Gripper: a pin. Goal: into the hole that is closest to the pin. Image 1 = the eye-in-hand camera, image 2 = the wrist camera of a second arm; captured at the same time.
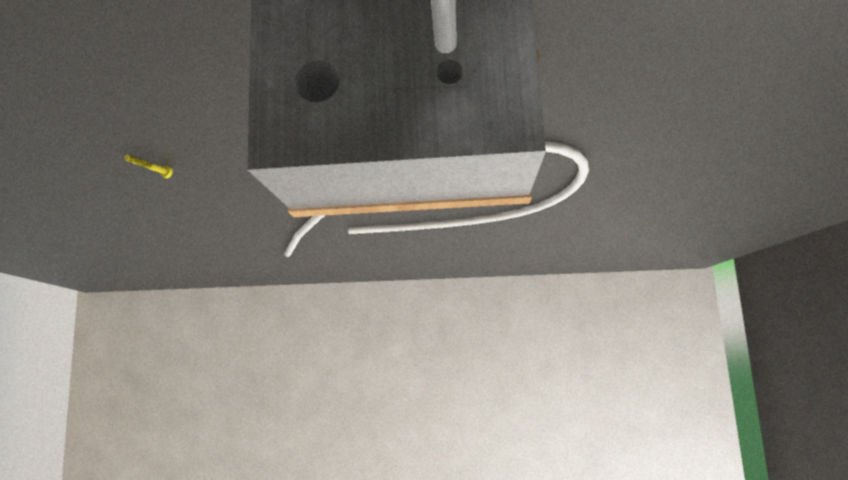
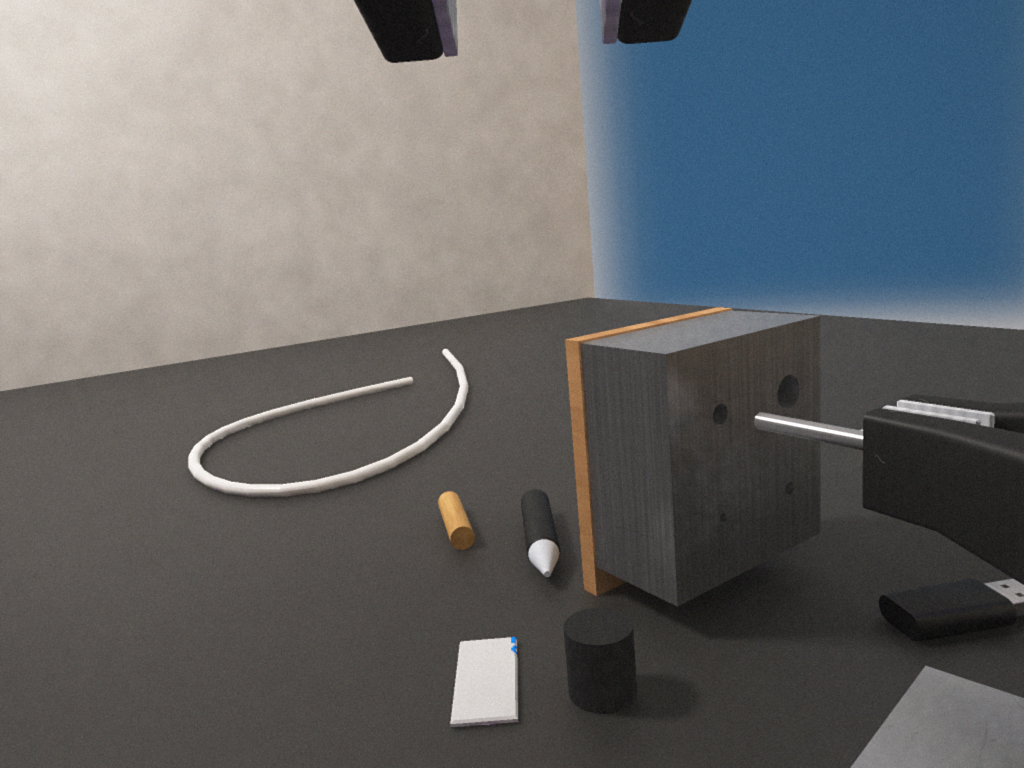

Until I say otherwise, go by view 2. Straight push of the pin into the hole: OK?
Yes. It's lined up and straight, so push it straight in.
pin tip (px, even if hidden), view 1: [445, 44]
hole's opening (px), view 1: [449, 71]
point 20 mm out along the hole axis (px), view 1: [447, 24]
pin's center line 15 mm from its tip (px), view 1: [443, 3]
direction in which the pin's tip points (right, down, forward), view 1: [0.07, 0.21, 0.98]
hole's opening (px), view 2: [720, 414]
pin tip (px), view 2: [758, 420]
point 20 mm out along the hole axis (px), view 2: [780, 426]
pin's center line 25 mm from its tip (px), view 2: [843, 436]
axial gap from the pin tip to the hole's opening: 13 mm
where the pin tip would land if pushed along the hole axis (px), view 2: [721, 413]
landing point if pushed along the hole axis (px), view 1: [447, 73]
